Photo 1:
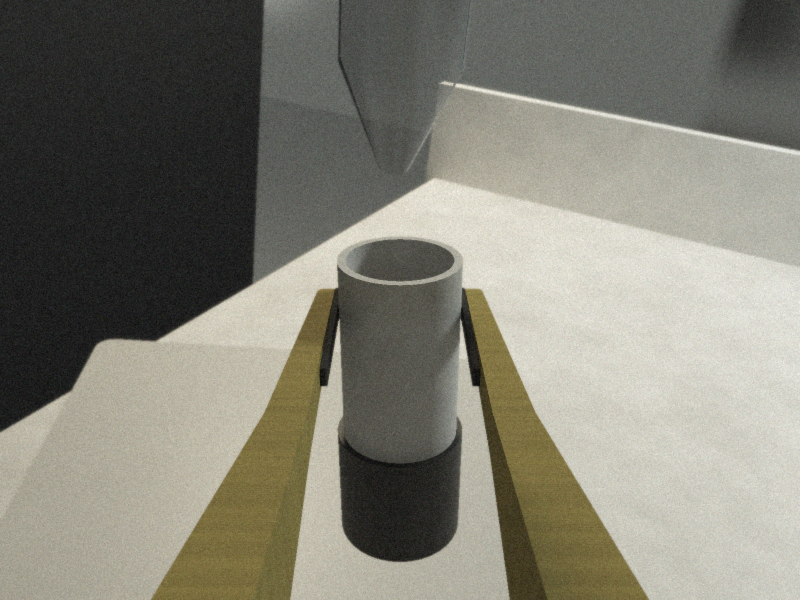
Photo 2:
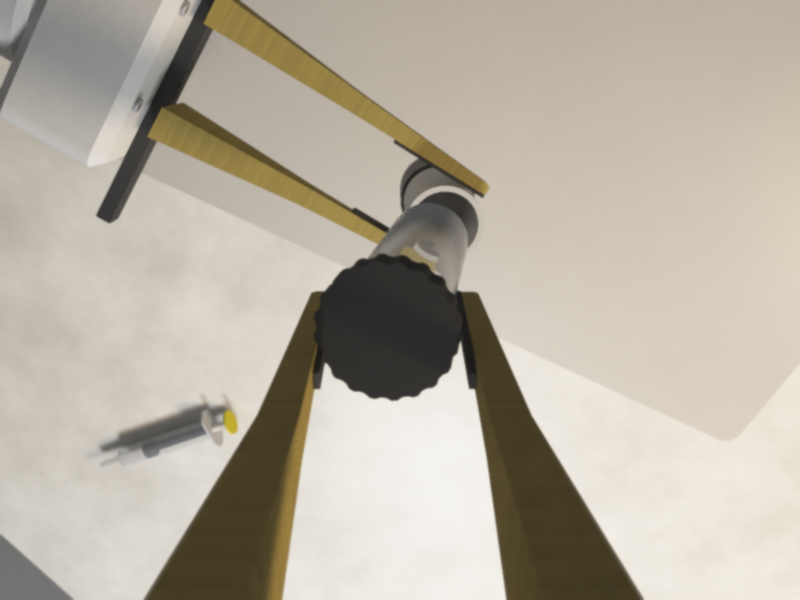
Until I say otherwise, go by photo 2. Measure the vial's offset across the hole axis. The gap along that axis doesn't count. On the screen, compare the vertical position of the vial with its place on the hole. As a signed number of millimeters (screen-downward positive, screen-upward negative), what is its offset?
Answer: -4 mm

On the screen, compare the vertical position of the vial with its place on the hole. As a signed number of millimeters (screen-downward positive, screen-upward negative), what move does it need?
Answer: +4 mm

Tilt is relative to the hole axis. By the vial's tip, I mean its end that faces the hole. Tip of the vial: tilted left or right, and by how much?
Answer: Right by 9°

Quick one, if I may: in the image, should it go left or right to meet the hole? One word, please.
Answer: right

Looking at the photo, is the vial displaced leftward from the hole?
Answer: Yes
